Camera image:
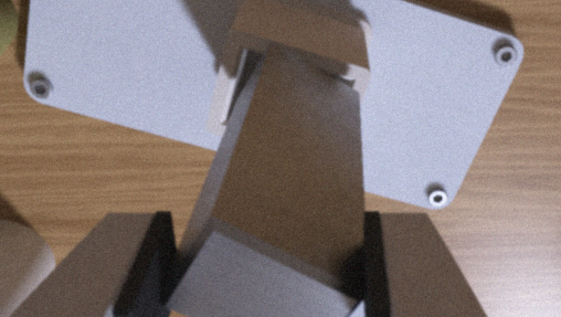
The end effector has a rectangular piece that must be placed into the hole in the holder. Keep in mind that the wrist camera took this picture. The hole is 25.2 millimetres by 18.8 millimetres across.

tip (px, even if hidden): [298, 94]
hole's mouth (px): [286, 102]
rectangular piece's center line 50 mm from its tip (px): [275, 218]
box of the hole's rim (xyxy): [224, 49, 350, 150]
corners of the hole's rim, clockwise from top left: [243, 49], [350, 81], [326, 150], [224, 121]
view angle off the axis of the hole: 25°
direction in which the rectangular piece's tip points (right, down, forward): [0.02, -0.46, 0.89]
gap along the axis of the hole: 2.1 mm
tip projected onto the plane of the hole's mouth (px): [298, 90]
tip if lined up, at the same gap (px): [286, 106]

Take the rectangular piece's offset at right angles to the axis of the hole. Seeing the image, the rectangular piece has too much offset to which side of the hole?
The right

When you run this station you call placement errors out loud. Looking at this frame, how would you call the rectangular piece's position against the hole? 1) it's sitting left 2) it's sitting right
2

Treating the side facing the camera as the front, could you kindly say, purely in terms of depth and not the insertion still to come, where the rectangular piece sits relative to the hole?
In front of it

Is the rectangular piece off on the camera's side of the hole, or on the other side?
the camera's side

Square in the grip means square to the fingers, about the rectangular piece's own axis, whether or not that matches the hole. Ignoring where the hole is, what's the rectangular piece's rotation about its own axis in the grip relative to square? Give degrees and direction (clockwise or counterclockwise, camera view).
31° clockwise

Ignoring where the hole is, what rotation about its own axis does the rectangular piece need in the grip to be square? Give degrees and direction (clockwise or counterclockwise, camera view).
31° counterclockwise

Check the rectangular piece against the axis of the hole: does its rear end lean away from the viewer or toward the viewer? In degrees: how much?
toward, 1°

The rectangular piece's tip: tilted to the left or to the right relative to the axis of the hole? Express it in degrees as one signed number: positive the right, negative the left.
1

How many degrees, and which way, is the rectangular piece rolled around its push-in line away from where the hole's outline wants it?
14° clockwise.
